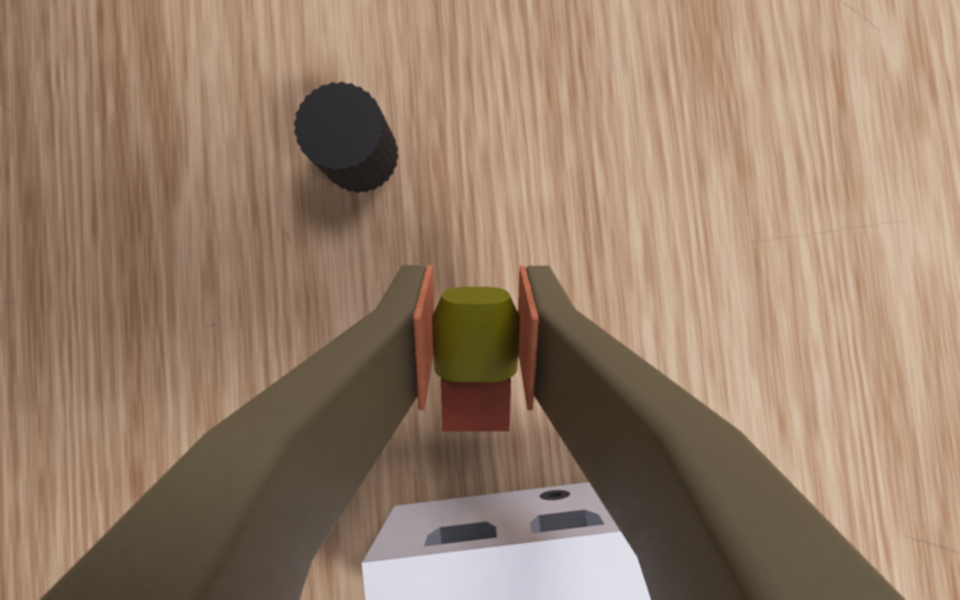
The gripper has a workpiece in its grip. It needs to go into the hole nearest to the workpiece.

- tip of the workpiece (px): (475, 418)
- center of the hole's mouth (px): (461, 532)
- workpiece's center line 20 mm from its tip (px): (475, 357)
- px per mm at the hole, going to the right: 3.8
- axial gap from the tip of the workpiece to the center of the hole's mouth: 28.4 mm
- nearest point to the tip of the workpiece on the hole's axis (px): (449, 425)
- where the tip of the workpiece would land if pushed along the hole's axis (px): (488, 521)
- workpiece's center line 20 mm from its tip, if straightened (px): (467, 348)
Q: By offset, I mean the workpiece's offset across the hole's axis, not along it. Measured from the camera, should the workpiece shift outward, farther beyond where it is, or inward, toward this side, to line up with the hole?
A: Inward
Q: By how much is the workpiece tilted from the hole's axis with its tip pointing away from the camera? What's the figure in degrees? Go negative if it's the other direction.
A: 28.3
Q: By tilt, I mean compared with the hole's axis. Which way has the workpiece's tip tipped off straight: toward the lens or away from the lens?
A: Away from the lens, by 28.3°.
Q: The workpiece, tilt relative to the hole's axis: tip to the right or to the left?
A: left
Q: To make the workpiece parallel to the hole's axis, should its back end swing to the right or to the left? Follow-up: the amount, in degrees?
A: 4.9° left
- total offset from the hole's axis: 9.3 mm
